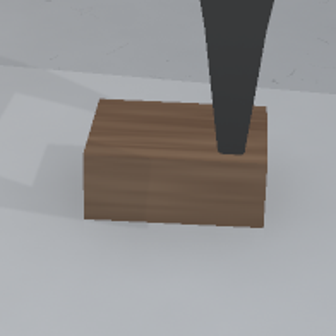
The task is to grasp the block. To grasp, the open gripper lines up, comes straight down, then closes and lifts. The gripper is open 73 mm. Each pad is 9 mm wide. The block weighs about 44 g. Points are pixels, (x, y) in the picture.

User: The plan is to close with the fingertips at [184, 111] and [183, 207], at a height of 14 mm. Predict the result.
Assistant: It's held firmly, and lifts cleanly.
